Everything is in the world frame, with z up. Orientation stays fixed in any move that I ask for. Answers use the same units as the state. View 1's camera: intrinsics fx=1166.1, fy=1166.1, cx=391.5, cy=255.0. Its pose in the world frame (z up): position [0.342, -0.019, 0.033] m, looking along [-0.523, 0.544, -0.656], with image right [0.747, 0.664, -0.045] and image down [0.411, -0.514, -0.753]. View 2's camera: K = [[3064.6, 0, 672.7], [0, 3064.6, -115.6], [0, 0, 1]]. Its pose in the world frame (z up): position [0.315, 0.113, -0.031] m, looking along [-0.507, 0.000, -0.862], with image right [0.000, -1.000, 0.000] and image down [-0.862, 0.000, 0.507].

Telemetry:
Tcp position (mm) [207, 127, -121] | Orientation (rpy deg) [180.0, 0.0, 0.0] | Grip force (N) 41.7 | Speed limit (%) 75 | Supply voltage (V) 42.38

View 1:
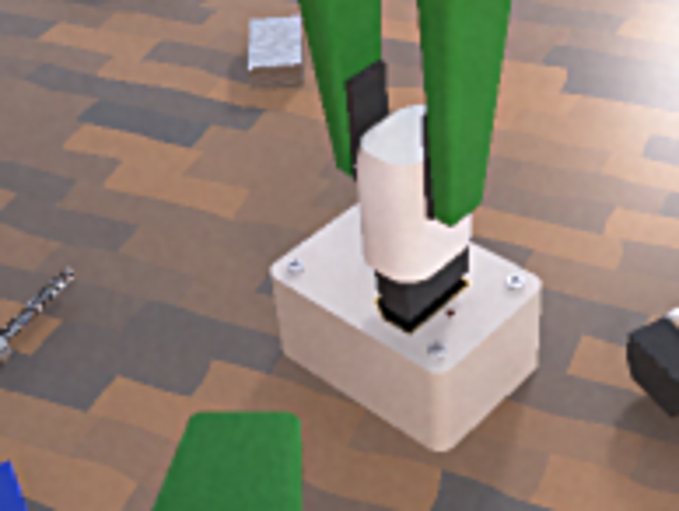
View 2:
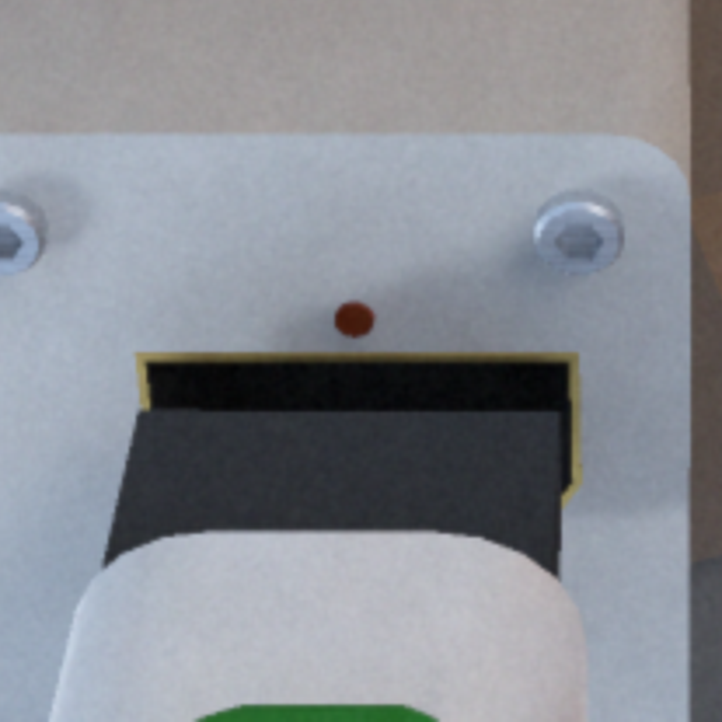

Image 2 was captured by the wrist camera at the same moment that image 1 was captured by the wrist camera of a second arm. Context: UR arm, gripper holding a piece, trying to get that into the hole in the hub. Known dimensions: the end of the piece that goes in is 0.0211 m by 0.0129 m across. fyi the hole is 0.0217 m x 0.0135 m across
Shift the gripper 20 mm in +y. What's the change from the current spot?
[0, 20, 0]
